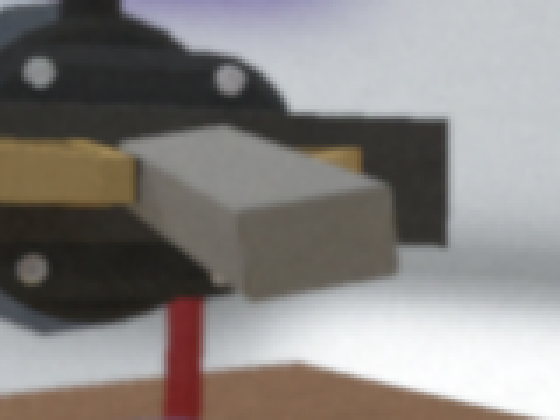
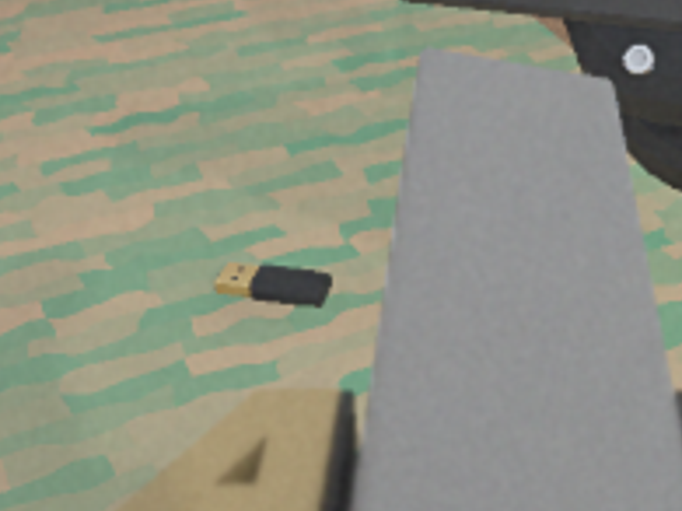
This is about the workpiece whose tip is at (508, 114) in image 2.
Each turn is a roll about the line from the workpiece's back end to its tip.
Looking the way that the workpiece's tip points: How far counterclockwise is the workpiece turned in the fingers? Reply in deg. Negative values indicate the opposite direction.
-11
